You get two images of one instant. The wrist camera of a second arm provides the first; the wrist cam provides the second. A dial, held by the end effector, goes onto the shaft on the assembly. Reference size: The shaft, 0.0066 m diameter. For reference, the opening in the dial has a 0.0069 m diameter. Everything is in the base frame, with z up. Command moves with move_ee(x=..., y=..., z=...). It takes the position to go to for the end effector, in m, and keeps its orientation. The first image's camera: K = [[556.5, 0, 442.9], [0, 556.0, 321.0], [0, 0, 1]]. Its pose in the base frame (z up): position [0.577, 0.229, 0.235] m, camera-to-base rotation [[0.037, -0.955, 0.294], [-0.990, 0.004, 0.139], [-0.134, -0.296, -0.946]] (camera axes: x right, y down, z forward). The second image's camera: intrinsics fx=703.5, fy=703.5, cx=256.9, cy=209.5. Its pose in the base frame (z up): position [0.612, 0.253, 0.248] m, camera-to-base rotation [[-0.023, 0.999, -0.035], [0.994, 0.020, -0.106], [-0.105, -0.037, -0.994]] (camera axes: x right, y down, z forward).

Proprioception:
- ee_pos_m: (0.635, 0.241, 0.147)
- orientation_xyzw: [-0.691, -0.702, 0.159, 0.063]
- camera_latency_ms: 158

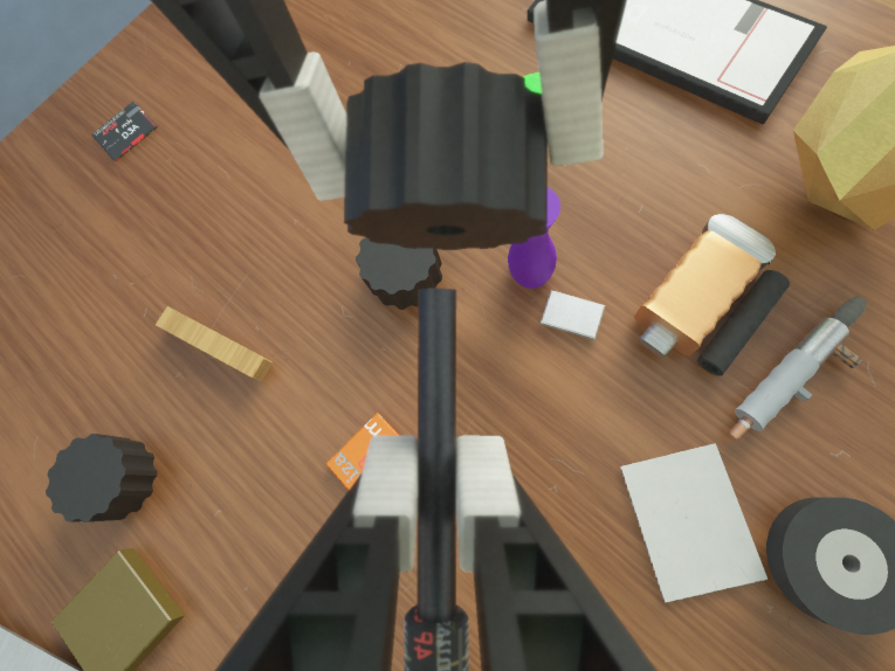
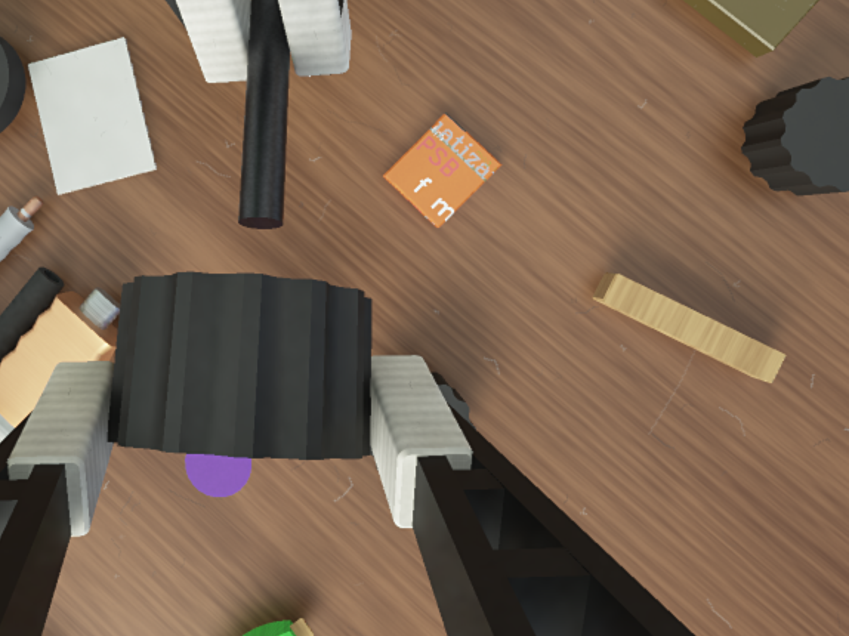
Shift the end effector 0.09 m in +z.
move_ee(x=0.635, y=0.241, z=0.237)
